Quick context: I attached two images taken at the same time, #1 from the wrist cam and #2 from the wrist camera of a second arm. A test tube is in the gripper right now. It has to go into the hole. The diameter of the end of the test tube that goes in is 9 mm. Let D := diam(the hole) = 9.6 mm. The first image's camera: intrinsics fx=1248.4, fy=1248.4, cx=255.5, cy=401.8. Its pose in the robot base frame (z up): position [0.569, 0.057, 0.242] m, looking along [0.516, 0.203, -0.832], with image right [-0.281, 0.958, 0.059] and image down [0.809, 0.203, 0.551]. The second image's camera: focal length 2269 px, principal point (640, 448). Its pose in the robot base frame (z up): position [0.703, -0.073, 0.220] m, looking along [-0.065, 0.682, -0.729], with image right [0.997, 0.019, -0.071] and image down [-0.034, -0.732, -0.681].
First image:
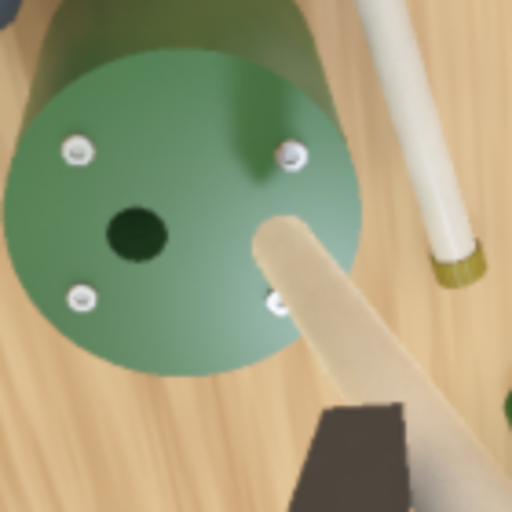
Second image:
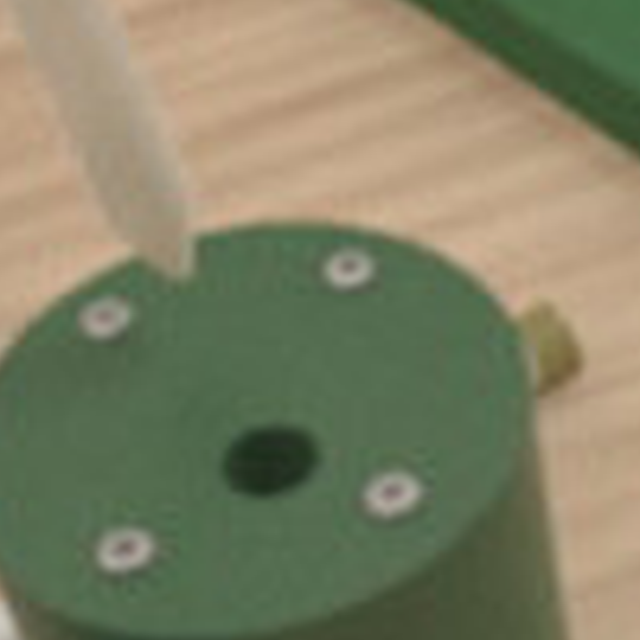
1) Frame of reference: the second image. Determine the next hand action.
Tilt the test tube's rear end 7° right and 9° toward the camera, pivoting on its tip. Shift the test tube 3.3 mm right and 20.5 mm toward the camera. Then push it straight in.
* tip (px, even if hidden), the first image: (269, 227)
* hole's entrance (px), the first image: (137, 235)
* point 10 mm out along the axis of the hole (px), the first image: (135, 264)
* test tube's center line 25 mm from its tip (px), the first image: (311, 285)
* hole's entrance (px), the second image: (270, 460)
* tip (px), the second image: (180, 274)
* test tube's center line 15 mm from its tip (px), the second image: (123, 149)
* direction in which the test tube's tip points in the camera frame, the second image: [0.23, 0.74, 0.63]
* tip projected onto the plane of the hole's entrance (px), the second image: (197, 331)
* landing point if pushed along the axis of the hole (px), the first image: (266, 206)
